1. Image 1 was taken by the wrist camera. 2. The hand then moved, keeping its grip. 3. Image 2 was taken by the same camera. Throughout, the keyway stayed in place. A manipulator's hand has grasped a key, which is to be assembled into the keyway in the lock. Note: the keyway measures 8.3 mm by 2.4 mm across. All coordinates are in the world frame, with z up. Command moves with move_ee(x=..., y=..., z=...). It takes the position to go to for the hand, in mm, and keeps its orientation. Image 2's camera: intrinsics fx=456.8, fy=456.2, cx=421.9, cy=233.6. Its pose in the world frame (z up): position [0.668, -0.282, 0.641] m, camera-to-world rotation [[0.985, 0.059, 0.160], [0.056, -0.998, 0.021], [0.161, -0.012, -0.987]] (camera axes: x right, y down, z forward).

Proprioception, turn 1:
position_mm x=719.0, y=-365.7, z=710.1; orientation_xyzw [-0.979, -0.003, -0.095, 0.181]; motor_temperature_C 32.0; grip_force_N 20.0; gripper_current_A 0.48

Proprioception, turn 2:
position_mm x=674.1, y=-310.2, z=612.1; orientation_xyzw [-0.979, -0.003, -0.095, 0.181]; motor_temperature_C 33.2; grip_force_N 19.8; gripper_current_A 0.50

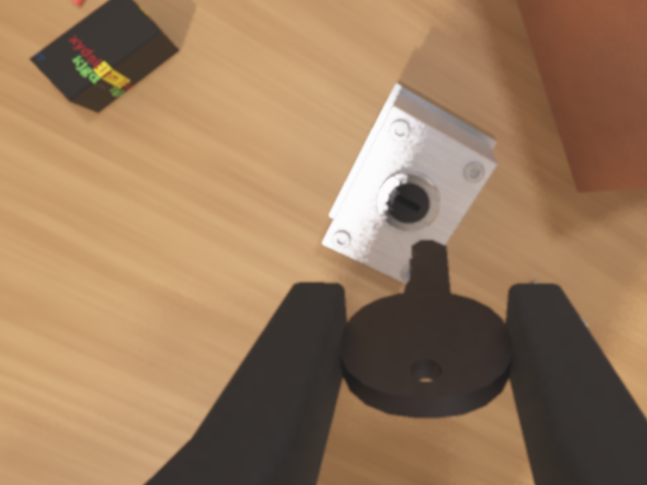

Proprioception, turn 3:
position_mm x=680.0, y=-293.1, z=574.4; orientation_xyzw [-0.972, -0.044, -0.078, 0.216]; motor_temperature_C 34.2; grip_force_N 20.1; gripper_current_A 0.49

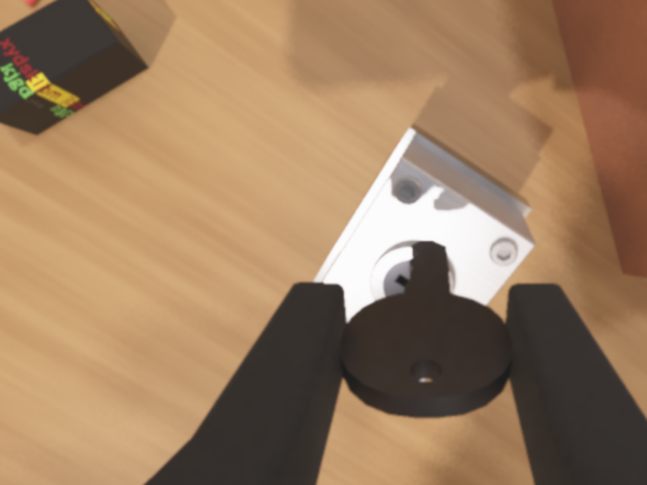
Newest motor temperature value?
34.2 C
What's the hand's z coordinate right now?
574.4 mm
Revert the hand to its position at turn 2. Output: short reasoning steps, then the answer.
Now at x=680.0, y=-293.1, z=574.4
Move by x=-5.9, y=-17.1, z=37.7
x: 680.0 - 5.9 = 674.1
y: -293.1 - 17.1 = -310.2
z: 574.4 + 37.7 = 612.1
Answer: move_ee(x=674.1, y=-310.2, z=612.1)
